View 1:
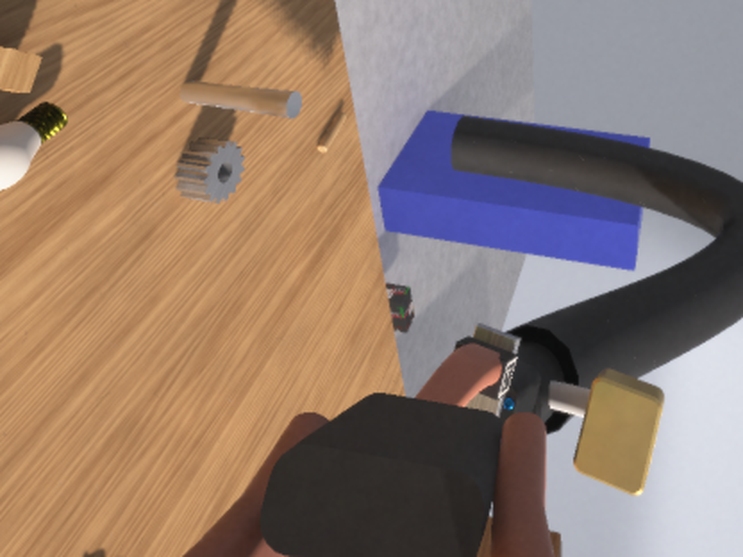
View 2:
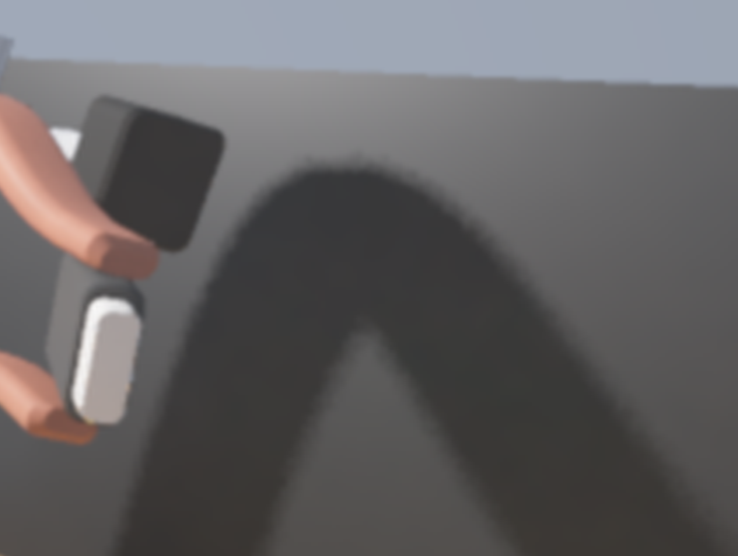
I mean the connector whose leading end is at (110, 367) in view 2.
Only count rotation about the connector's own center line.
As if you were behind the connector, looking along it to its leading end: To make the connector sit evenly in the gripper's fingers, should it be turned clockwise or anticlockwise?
Anticlockwise

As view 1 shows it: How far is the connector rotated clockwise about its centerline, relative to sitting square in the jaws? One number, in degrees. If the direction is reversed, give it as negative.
+9

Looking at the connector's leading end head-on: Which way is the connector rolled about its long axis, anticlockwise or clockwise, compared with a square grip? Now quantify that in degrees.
Anticlockwise, 9 degrees

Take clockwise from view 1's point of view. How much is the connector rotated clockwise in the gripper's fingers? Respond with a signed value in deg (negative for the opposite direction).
+9
